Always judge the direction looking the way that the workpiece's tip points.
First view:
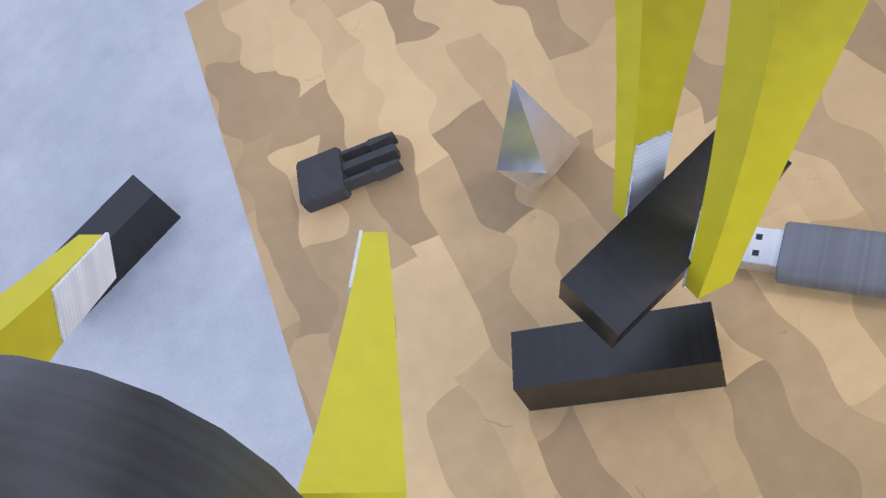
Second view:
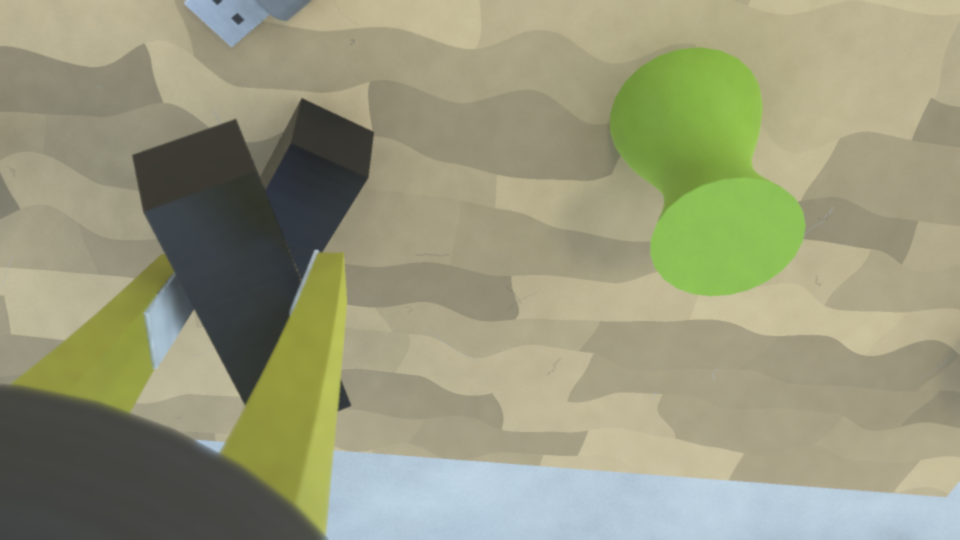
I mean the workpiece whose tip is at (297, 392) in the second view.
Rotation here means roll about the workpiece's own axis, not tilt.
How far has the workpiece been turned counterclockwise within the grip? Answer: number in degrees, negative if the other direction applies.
21
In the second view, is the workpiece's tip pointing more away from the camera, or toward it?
Away
